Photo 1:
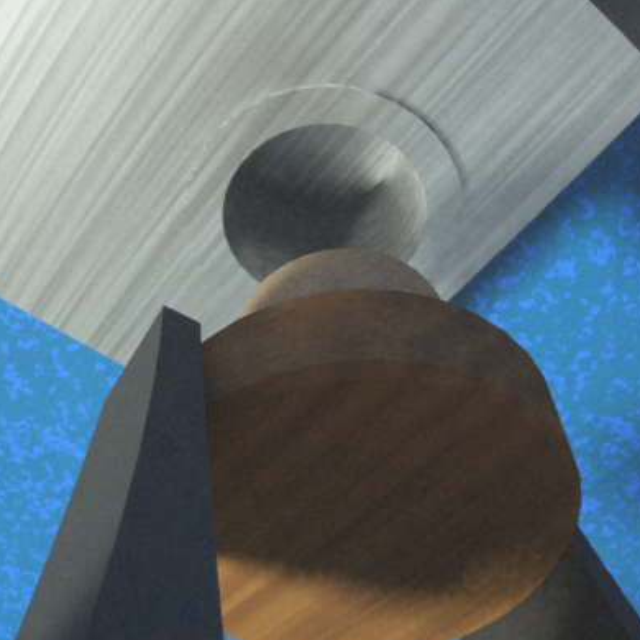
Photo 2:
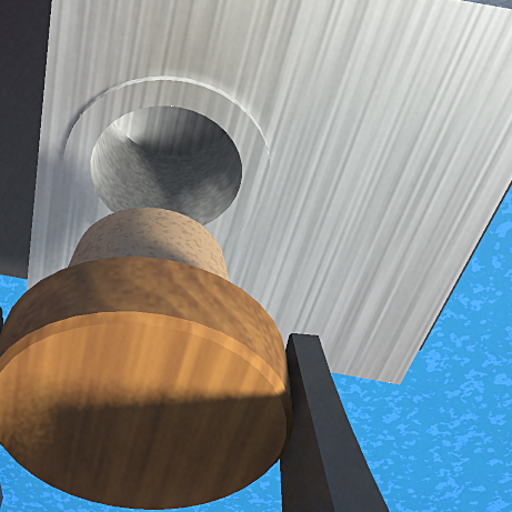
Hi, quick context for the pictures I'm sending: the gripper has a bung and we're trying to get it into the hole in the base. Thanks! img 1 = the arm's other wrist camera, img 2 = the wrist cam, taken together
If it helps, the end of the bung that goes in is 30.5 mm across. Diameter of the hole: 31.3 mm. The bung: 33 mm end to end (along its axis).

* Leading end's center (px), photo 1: [343, 340]
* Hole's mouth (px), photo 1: [325, 218]
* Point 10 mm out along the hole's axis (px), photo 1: [328, 252]
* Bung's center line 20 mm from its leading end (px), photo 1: [353, 453]
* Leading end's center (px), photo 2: [149, 267]
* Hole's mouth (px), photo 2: [165, 172]
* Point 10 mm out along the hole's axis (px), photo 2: [162, 201]
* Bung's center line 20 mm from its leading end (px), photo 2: [141, 356]
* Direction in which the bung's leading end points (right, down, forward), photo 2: [0.08, -0.58, 0.81]
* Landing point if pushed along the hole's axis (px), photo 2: [160, 172]
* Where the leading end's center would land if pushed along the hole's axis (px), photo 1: [330, 221]
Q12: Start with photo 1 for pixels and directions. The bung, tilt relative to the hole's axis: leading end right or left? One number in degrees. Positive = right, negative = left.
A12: 0.5
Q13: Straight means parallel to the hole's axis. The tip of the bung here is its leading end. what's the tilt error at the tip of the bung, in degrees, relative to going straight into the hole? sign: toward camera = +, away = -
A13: -1.7°
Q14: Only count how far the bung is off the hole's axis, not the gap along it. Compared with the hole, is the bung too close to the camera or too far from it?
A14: Too far
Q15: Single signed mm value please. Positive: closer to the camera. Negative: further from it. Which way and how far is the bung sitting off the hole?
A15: -0.6
